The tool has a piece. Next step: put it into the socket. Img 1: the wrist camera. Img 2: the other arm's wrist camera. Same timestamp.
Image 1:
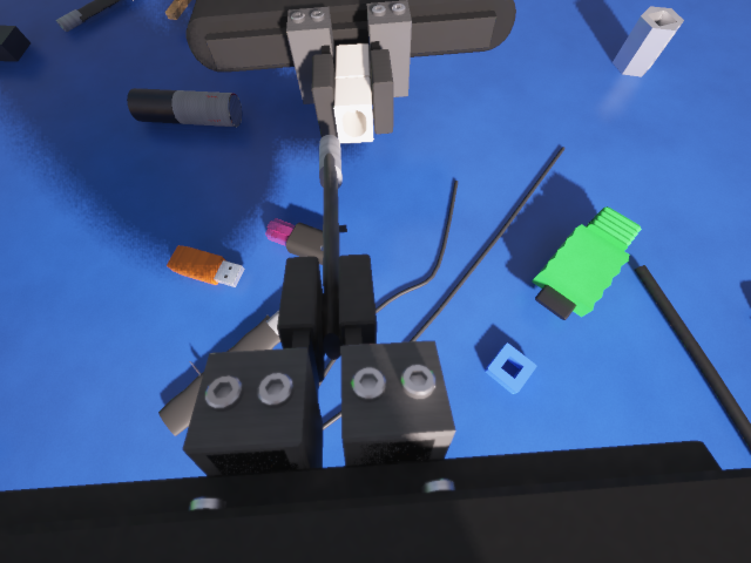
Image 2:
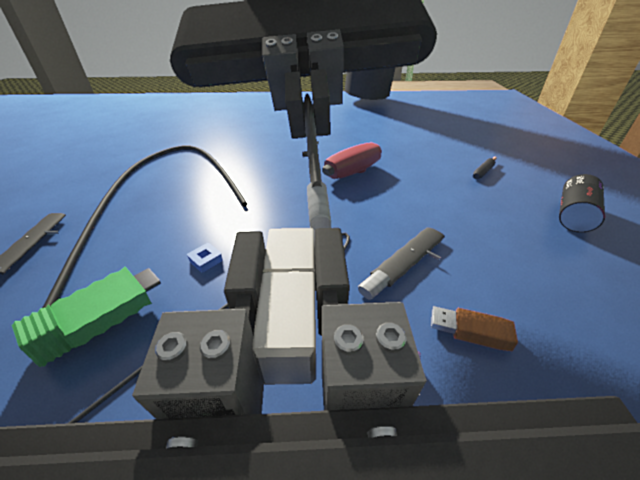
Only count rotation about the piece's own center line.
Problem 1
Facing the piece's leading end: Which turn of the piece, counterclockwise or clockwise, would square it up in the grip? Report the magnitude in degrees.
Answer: 0.0°
